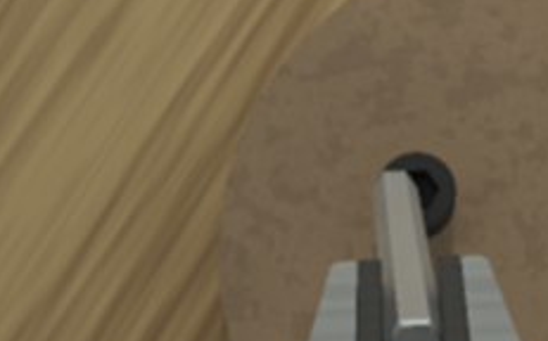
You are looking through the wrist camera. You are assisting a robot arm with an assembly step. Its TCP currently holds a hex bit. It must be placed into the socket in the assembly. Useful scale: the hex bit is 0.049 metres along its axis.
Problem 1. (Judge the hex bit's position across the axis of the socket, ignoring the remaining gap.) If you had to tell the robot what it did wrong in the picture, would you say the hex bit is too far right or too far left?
I'd say it's too far left.
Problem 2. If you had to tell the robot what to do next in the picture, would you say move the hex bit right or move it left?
I'd say move it right.
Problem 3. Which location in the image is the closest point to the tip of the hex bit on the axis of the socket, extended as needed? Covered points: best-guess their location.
[416, 188]
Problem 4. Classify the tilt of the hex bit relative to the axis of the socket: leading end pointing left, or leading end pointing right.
left
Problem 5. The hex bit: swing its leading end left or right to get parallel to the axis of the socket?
right
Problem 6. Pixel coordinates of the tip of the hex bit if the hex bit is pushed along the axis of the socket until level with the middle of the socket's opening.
[394, 191]
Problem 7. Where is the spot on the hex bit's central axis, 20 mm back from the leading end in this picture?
[401, 241]
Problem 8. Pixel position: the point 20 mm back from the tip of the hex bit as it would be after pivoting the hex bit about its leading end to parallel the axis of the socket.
[391, 148]
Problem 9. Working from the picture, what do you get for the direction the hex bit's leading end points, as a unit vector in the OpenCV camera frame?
[-0.06, -0.11, 0.99]
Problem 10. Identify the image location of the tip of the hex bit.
[394, 189]
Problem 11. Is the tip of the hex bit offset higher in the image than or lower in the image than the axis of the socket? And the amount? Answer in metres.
0.0002 m lower
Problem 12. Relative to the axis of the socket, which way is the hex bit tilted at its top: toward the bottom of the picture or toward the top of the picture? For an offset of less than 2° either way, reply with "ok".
down
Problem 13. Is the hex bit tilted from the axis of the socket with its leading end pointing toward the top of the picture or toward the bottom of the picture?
up
